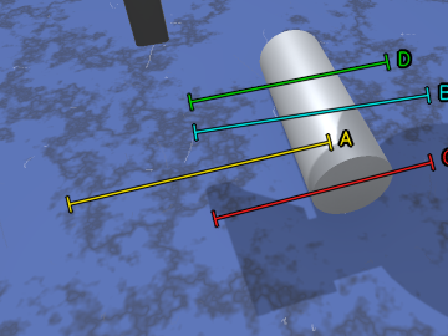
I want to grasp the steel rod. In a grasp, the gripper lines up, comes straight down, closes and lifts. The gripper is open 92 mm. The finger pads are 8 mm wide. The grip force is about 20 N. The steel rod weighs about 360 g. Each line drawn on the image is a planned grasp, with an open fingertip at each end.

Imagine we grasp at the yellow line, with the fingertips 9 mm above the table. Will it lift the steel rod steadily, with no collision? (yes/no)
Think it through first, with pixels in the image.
Open fingertips: (69, 204) and (329, 142)
Way in: a finger hits the steel rod at (329, 97).
Answer: no
